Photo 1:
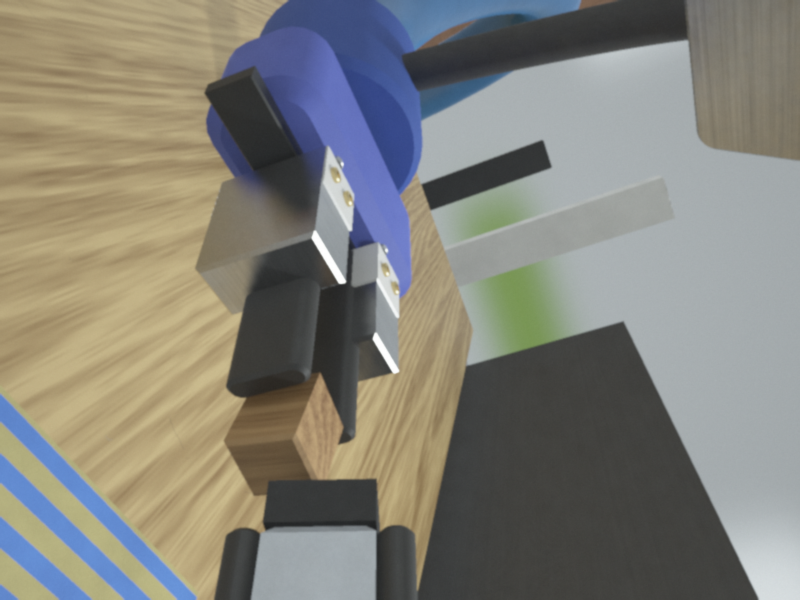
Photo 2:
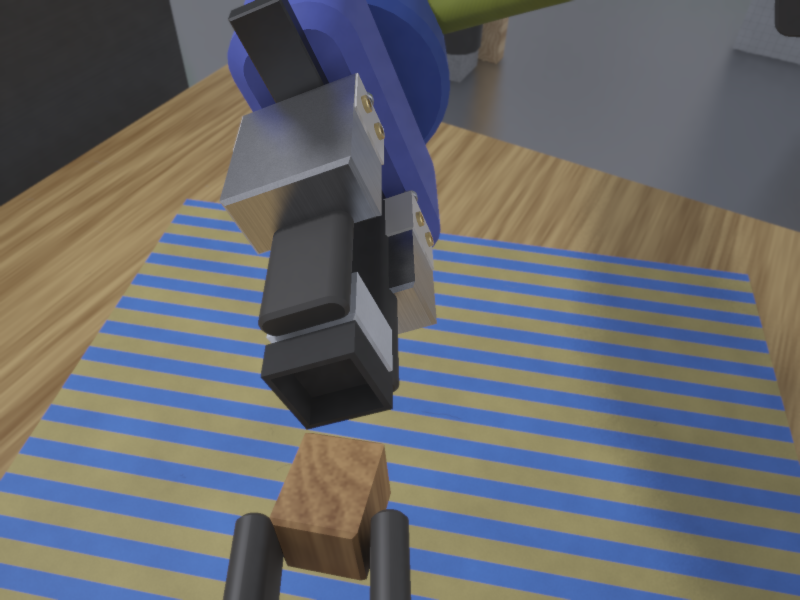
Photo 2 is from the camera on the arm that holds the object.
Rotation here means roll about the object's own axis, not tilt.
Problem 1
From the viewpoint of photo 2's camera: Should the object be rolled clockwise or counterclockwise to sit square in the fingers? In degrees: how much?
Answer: Clockwise, 3.2 degrees
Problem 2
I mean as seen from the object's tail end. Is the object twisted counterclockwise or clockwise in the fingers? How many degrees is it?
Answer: Counterclockwise, 3.2 degrees
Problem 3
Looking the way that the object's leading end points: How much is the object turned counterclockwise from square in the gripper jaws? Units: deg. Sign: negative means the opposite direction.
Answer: 3.2
